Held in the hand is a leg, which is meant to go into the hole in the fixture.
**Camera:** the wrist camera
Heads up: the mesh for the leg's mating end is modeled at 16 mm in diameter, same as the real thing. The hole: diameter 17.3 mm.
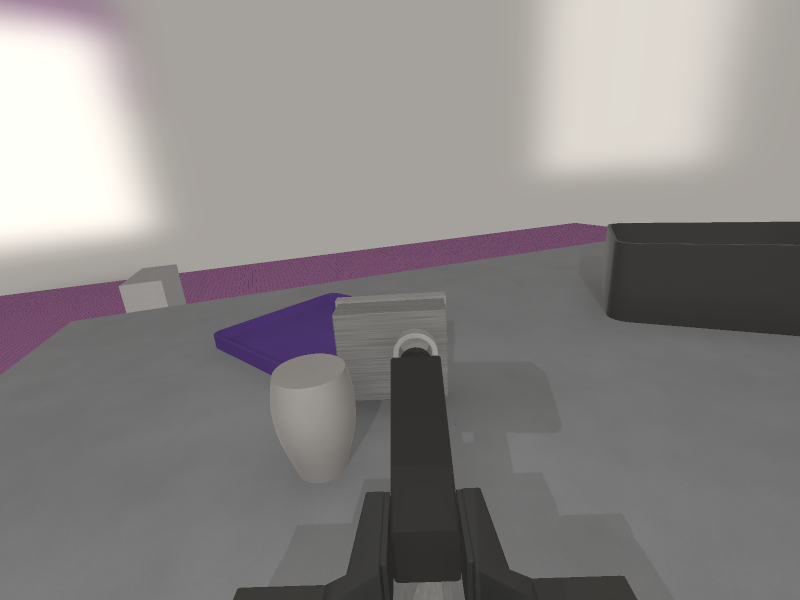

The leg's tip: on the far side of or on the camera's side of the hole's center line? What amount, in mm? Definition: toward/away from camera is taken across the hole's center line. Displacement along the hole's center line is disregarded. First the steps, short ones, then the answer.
Tip at (415, 361), hole at (415, 354)
Gap along the axis ≈ 11.7 mm
Pushed straight in, it lands at (415, 350)
Its miss has a component of 3.7 px towards the camera
Scale that way ≈ 1.77 px/mm
Offset = 3.7 / 1.77 = 2.1 mm
Answer: 2.1 mm to the camera's side
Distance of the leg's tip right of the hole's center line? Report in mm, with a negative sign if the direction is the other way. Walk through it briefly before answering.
Tip at (415, 361), hole at (415, 354)
Gap along the axis ≈ 11.7 mm
Pushed straight in, it lands at (415, 350)
Its miss has a component of 0.1 px left
Scale that way ≈ 1.95 px/mm
Offset = 0.1 / 1.95 = 0.1 mm
Answer: -0.1
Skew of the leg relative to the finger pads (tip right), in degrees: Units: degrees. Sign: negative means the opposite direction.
0
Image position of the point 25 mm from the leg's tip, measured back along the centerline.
(417, 388)
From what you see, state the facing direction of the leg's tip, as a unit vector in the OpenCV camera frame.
[0.01, -0.31, 0.95]
